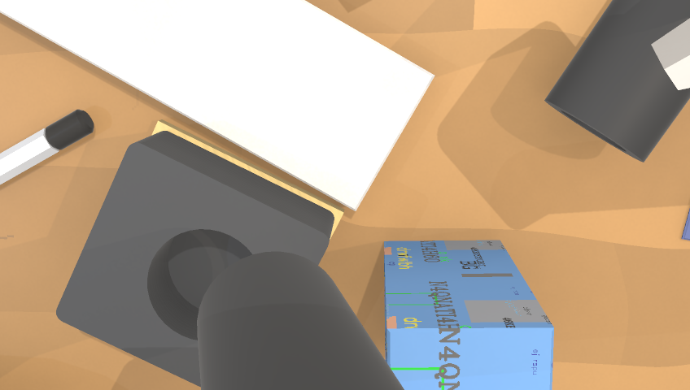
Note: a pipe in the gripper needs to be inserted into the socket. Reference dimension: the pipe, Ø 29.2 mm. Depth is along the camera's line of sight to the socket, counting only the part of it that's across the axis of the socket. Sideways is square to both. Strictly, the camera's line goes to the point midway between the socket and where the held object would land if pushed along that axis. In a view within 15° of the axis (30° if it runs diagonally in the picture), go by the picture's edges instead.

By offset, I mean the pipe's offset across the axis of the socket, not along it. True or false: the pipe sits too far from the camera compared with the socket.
False
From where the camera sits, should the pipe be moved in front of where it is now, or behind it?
behind
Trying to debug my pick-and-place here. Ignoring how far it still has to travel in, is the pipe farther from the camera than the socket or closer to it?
Closer
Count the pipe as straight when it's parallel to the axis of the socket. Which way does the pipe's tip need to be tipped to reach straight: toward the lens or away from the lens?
Toward the lens, by 7°.
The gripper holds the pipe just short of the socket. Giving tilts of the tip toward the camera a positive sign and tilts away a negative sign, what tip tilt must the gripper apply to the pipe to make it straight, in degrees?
+7°
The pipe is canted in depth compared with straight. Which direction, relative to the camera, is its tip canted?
Away from the camera
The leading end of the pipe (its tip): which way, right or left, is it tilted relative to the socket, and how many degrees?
Left, 12°
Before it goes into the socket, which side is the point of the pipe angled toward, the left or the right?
It's angled toward the left.
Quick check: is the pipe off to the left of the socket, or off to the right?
It's off to the right.
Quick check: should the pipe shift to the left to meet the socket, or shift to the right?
It should shift to the left.
